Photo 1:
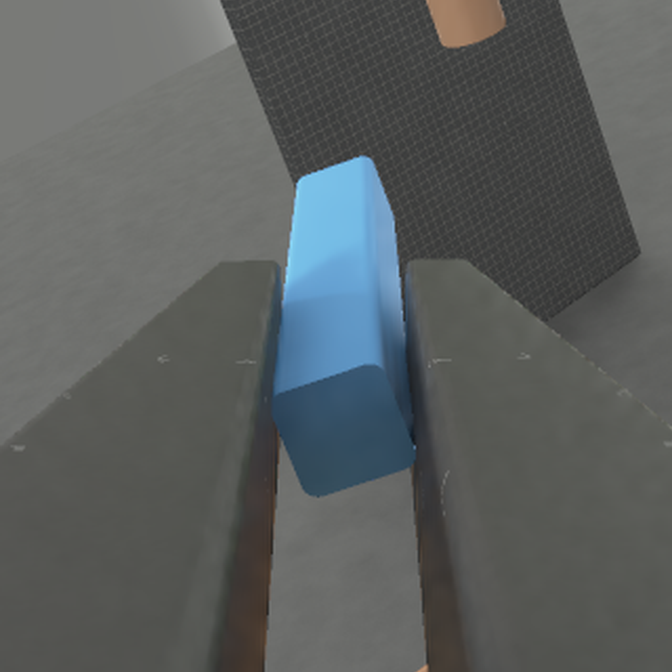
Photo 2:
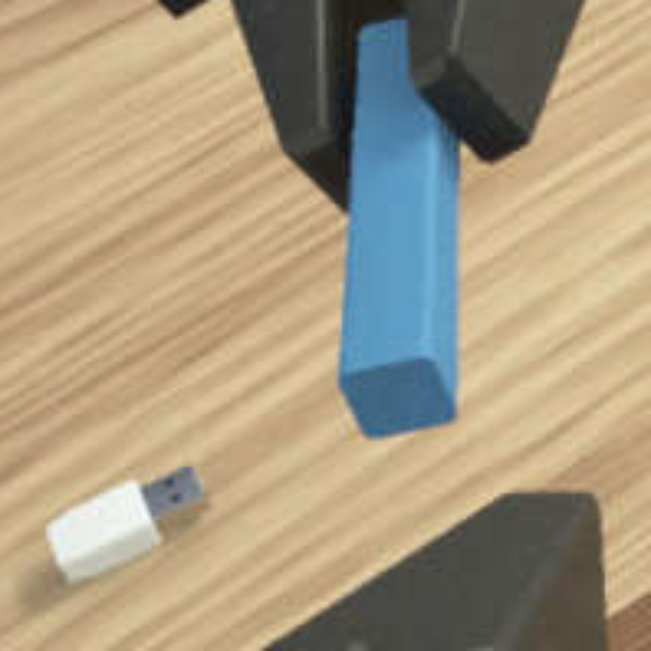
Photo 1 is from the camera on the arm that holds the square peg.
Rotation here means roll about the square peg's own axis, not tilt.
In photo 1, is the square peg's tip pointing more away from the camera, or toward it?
Away

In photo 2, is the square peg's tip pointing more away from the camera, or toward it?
Toward

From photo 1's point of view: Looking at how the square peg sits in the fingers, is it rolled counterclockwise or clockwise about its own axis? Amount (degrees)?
20 deg counterclockwise

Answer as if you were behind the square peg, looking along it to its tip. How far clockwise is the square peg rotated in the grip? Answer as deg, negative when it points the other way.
-20

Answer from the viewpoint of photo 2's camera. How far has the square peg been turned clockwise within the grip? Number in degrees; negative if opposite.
20
